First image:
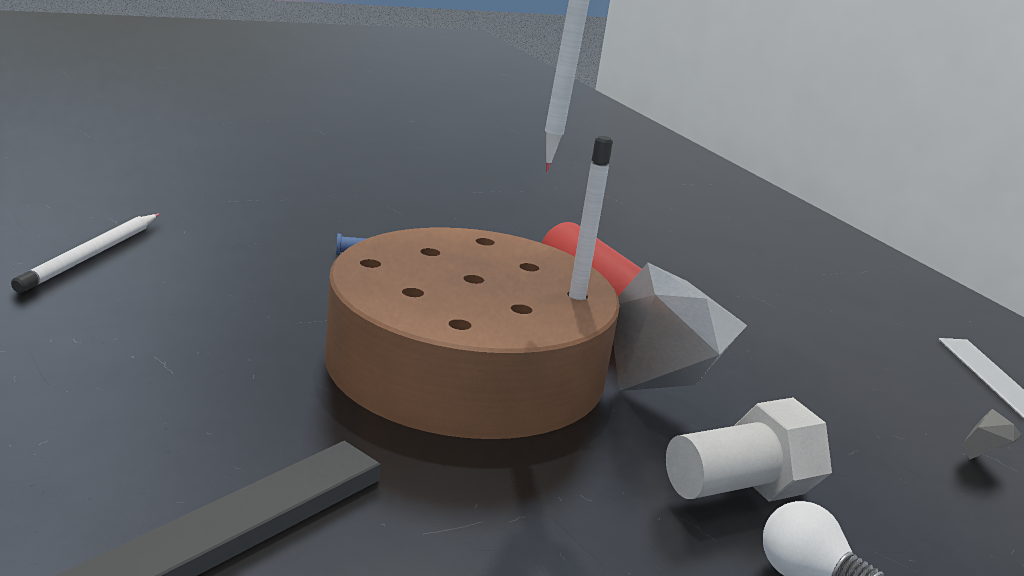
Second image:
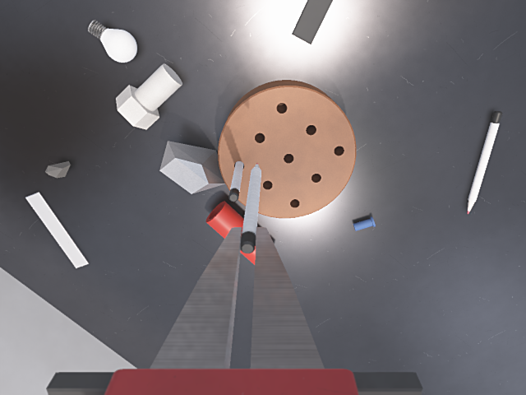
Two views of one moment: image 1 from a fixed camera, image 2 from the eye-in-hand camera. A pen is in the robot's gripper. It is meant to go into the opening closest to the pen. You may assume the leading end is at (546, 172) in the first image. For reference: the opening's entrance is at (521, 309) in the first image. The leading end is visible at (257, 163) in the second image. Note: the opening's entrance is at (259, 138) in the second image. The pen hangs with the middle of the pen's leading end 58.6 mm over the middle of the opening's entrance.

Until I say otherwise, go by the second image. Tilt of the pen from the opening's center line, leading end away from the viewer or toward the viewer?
toward
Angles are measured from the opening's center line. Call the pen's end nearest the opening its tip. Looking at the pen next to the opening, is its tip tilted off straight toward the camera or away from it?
Its tip is tilted off toward the camera.
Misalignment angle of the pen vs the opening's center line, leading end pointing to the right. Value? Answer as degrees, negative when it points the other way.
1
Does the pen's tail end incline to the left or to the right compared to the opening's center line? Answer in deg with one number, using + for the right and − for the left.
-1
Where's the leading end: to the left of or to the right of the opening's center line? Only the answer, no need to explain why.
left
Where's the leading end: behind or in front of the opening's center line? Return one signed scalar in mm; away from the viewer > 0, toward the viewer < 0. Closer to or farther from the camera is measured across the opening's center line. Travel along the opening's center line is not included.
3.2
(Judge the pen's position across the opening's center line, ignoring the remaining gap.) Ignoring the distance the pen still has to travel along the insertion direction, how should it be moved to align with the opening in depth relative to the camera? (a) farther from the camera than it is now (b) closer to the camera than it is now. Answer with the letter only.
b
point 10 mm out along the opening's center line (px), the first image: (524, 287)
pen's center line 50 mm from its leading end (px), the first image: (571, 43)
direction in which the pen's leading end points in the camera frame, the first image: [-0.17, 0.92, 0.36]
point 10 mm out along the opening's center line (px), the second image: (259, 141)
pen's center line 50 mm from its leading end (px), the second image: (253, 193)
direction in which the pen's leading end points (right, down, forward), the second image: [0.03, -0.47, 0.88]
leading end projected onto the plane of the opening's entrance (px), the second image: (258, 141)
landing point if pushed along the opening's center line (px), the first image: (526, 306)
